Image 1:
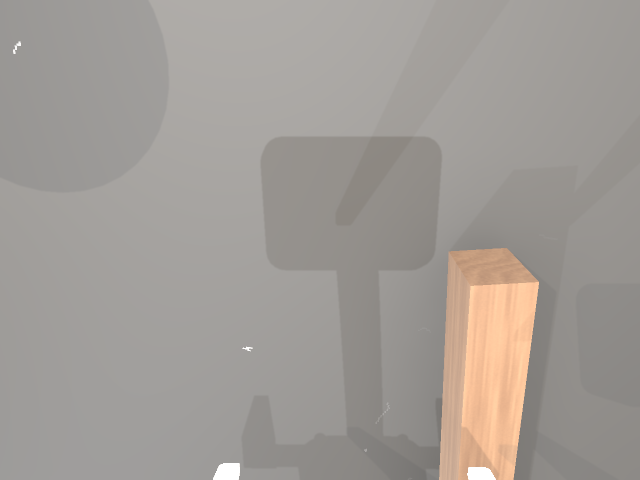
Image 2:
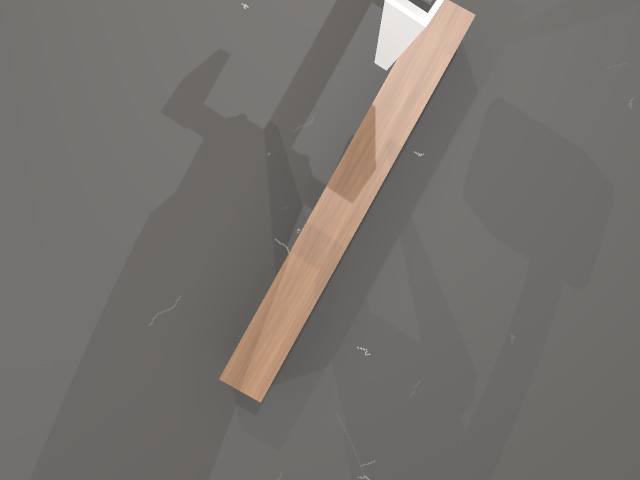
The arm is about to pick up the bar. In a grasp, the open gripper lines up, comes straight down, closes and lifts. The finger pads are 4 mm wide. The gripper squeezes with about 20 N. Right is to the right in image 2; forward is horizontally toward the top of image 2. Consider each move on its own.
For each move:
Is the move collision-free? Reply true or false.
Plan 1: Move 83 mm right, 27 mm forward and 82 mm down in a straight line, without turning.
false
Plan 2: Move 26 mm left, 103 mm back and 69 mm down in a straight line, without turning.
false
